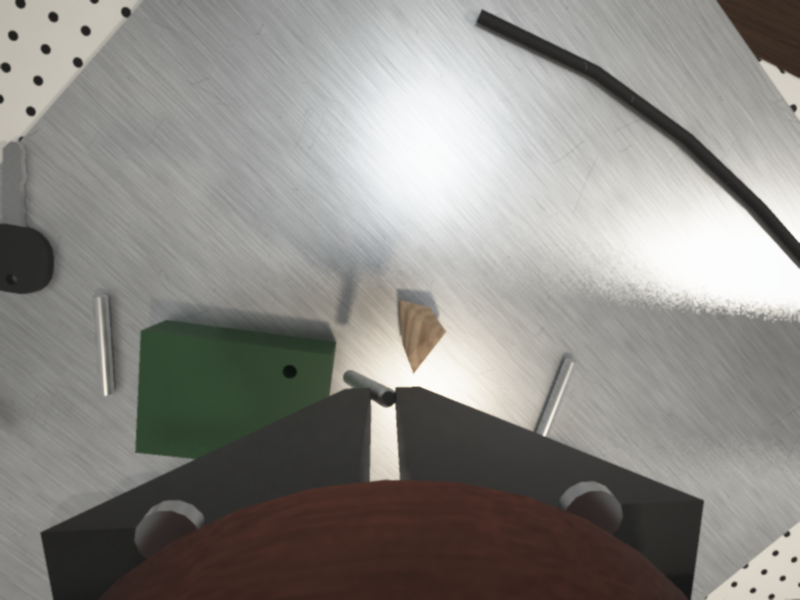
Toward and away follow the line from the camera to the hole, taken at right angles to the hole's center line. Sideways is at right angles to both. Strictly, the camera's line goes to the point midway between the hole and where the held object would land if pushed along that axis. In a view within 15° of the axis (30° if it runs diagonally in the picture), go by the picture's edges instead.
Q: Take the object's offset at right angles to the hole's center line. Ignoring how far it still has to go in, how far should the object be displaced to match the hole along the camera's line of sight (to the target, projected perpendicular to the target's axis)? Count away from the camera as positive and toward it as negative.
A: +10.3 mm

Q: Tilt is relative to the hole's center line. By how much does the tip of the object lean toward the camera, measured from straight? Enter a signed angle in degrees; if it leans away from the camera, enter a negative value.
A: -19°

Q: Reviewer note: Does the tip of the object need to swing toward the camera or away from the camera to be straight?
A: The tip needs to swing 19° toward the camera.

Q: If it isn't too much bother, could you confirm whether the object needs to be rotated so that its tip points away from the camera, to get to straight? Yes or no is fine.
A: No

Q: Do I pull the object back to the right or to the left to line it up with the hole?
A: left

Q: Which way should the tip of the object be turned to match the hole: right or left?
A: Right

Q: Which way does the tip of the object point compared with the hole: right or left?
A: Left
